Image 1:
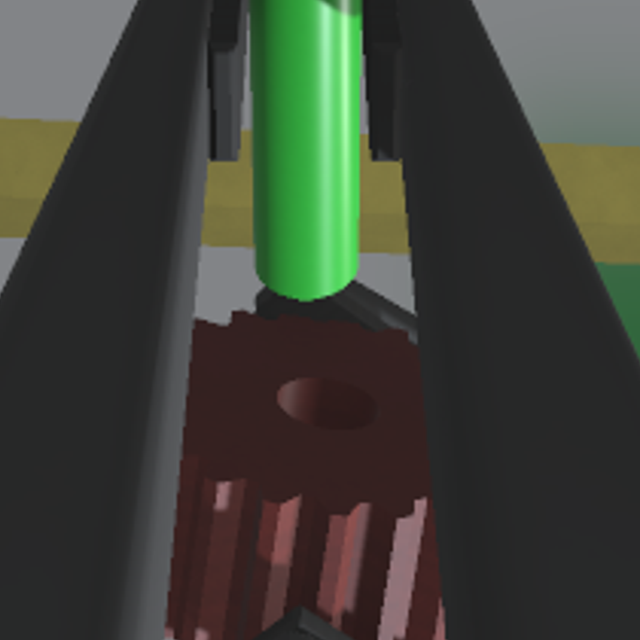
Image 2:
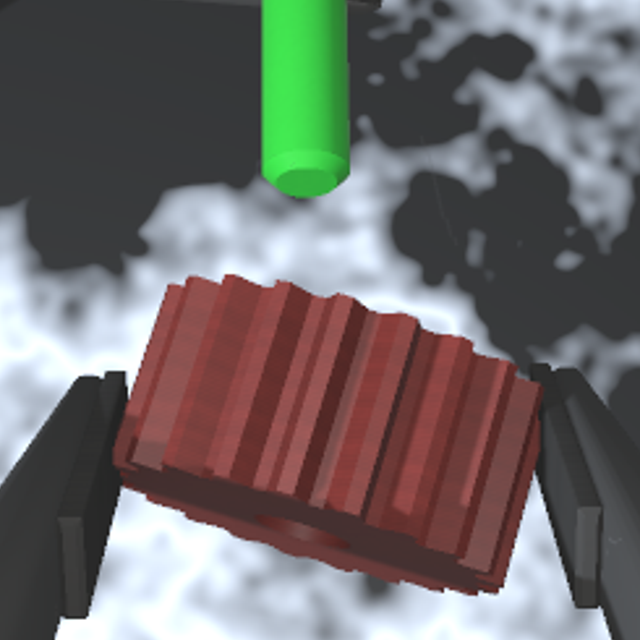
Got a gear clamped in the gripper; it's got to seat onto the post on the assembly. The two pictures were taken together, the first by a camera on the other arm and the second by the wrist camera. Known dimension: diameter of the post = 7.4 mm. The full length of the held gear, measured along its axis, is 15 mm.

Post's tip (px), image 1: [306, 274]
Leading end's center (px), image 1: [328, 403]
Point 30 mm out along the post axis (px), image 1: [307, 568]
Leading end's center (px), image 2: [356, 354]
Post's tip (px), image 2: [306, 182]
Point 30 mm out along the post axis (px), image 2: [310, 528]
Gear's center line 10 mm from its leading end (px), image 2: [319, 474]
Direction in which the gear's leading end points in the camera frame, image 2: [0.28, -0.92, 0.29]
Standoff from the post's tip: 16.3 mm
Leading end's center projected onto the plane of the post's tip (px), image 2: [352, 173]
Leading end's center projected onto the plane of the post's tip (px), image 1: [328, 238]
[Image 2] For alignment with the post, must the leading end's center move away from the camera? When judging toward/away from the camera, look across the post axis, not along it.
Yes
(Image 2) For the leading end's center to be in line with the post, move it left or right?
Left
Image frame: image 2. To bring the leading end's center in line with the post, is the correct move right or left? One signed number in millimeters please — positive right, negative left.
-3.8
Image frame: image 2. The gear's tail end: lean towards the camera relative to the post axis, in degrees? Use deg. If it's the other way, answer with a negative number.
-8.3
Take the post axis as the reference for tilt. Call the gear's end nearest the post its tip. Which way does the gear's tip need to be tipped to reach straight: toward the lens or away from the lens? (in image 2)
Away from the lens, by 8.3°.
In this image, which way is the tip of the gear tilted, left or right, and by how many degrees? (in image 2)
Right, 17.7 degrees
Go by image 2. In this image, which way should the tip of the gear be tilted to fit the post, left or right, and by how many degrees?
Left, 17.7 degrees
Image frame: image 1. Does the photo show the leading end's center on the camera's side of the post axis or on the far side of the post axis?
Far side
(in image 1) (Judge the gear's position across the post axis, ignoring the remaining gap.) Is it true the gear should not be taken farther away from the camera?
Yes
